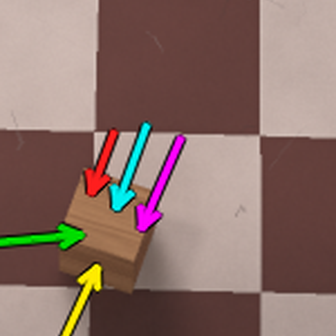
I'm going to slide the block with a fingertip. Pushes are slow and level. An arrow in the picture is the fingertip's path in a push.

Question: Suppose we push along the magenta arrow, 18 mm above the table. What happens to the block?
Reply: It slides, and turns clockwise by about 55° (seen from above).
